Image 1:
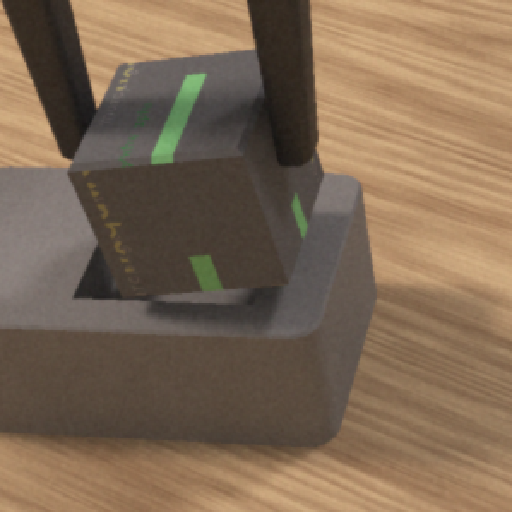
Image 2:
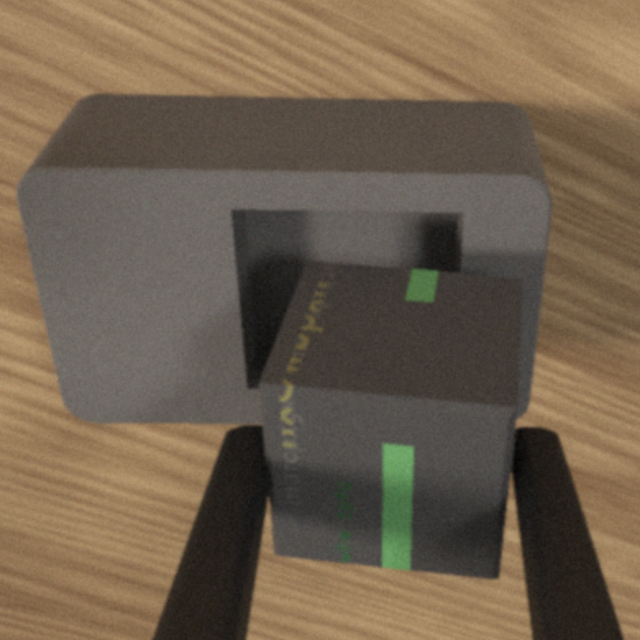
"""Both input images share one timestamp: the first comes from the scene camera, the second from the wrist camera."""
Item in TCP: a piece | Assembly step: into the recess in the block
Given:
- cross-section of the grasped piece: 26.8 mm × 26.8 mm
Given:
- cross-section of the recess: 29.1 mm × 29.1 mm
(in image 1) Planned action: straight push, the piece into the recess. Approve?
Not yet. Swing the piece's back end 7° right and 2° closer to the camera, pivoting on its leading end. Shift the piece 6.4 mm left and 6.9 mm farther from the camera. Then guide it straight in.
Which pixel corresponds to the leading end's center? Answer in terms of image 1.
(226, 238)
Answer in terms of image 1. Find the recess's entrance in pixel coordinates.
(185, 242)
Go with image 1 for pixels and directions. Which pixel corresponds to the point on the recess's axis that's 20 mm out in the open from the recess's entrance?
(160, 136)
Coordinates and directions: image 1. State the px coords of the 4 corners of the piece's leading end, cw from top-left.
(172, 195), (319, 182), (286, 285), (130, 297)
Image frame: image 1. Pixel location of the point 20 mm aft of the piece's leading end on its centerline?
(186, 131)
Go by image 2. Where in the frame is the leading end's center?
(413, 349)
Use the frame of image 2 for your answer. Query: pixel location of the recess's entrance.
(349, 305)
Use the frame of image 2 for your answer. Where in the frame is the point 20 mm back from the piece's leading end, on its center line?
(391, 460)
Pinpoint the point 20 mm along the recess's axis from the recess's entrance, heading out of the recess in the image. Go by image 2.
(341, 408)
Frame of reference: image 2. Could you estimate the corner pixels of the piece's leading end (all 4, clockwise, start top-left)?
(315, 262), (515, 279), (501, 429), (321, 411)
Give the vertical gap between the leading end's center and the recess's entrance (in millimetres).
4.2 mm
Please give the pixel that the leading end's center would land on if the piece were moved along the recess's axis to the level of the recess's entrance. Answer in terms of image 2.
(412, 330)
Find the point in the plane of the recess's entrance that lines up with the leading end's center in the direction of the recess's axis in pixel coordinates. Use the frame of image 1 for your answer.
(231, 260)
